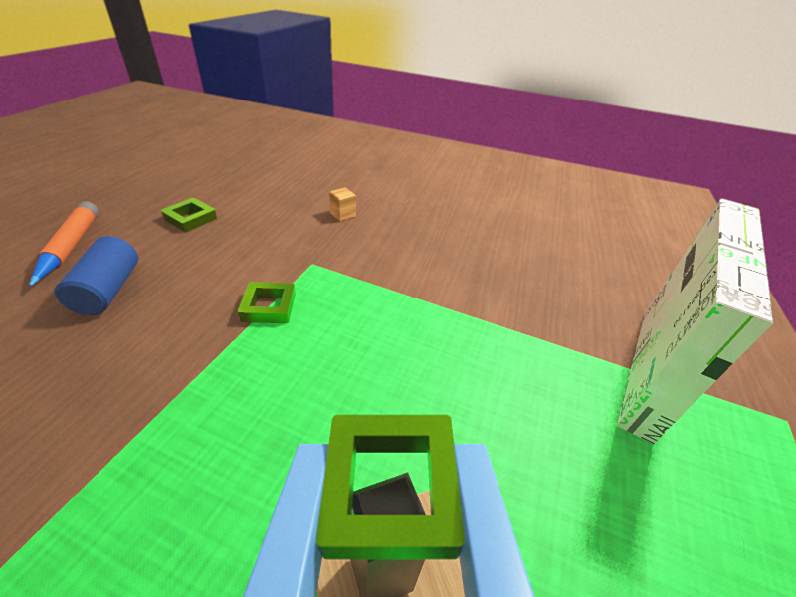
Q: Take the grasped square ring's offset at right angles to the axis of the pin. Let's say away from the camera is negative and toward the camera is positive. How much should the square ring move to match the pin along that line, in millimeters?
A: +2.1 mm
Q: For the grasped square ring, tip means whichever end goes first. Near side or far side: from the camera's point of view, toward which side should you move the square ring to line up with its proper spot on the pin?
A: Near side
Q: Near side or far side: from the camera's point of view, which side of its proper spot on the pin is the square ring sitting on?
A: Far side
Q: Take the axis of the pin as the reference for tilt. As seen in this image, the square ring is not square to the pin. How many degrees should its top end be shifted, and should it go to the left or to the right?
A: 4 degrees, to the right
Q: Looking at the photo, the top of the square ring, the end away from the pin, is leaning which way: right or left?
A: left
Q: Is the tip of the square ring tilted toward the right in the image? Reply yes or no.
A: yes
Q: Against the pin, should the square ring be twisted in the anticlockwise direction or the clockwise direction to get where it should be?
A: anticlockwise
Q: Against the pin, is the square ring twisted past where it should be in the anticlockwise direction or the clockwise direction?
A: clockwise
